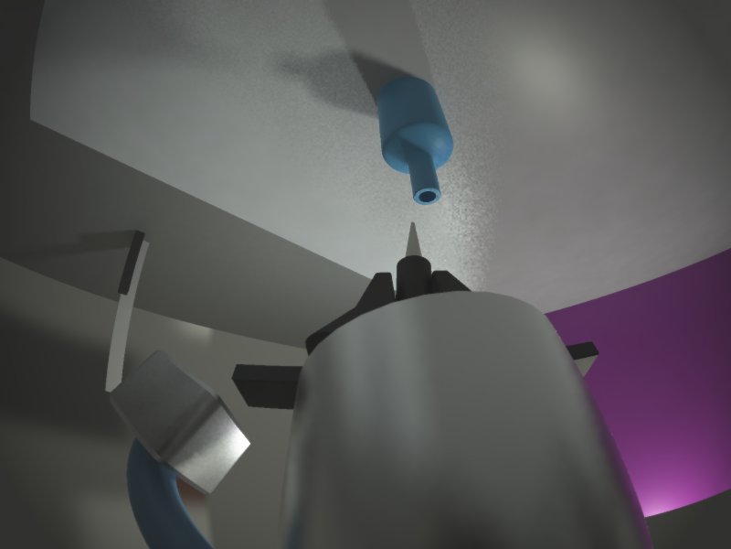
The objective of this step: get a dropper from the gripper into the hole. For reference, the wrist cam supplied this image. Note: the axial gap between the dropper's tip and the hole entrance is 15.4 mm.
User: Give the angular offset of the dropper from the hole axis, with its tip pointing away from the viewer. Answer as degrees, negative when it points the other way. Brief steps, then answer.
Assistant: Tip at [412, 223]
30 mm back along its center line: [414, 275]
If it were straight, that would be at [419, 282]
The difference has a component of 6.3 px toward the viewer
At about 0.96 px/mm, that's 6.3 / 0.96 = 6.6 mm
Its tail end leans asin(6.6 / 30) = 13° that way, so its tip points away from the viewer
Final answer: 13
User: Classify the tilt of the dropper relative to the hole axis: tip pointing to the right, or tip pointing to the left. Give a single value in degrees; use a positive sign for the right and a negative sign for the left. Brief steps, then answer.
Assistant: Tip at [412, 223]
30 mm back along its center line: [414, 275]
If it were straight, that would be at [419, 282]
The difference has a component of 4.2 px to the left
At about 2.43 px/mm, that's 4.2 / 2.43 = 1.7 mm
Its tail end leans asin(1.7 / 30) = 3° that way, so its tip points to the right
Final answer: 3
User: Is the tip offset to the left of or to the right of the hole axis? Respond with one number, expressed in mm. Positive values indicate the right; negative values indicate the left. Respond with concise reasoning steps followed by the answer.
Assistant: Tip at [412, 223], hole at [427, 196]
Gap along the axis ≈ 15.4 mm
Pushed straight in, it lands at [409, 197]
Its miss has a component of 17.9 px to the left
Scale that way ≈ 2.02 px/mm
Offset = 17.9 / 2.02 = 8.9 mm
Final answer: -8.9
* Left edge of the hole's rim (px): [418, 198]
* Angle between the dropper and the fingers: 21 degrees
